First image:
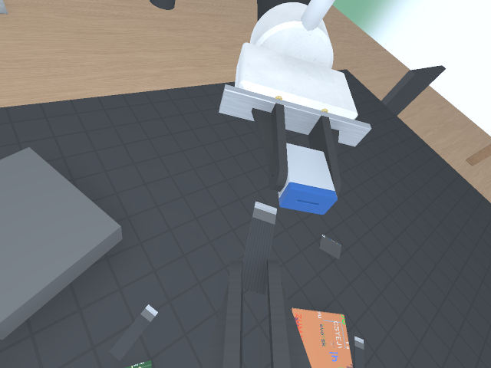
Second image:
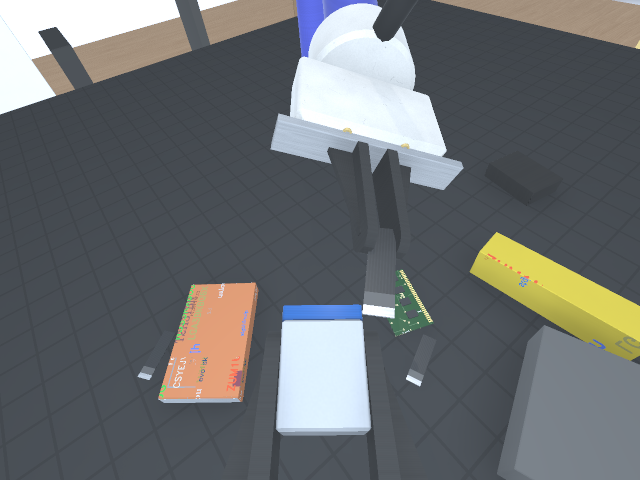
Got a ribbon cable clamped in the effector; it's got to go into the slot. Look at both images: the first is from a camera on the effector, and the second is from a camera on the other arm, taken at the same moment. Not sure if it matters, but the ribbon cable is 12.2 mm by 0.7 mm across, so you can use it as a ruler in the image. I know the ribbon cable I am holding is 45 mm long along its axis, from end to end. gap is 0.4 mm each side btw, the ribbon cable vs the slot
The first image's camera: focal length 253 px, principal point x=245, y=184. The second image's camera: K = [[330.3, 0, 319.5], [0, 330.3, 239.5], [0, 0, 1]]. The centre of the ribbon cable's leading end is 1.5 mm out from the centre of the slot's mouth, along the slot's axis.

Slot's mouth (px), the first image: x=308, y=202
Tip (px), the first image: x=266, y=205
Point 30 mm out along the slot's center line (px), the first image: x=318, y=254
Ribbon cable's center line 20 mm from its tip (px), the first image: x=260, y=238
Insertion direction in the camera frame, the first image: [0.01, -0.75, 0.67]
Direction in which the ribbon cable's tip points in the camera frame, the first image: [0.19, -0.75, 0.63]
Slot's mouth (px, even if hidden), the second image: x=322, y=313
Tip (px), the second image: x=378, y=316
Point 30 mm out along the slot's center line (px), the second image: x=321, y=245
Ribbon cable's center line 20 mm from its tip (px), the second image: x=380, y=272
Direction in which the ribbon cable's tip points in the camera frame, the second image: [-0.16, 0.77, -0.62]
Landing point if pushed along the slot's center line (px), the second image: x=378, y=319
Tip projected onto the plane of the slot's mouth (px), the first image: x=266, y=203

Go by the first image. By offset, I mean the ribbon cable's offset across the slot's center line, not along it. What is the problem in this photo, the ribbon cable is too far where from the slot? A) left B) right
A

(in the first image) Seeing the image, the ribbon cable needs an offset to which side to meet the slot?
The right

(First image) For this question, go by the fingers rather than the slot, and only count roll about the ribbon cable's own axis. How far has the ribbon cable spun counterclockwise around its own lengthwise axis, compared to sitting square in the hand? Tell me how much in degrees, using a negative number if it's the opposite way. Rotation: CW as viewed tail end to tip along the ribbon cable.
-19

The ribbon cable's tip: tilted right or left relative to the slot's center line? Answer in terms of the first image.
Right

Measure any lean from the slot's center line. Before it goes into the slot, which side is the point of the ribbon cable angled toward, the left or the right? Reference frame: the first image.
It's angled toward the right.

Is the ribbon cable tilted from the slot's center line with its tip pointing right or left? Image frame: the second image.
Left

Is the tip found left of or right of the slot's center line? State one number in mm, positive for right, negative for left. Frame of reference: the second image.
+20.8
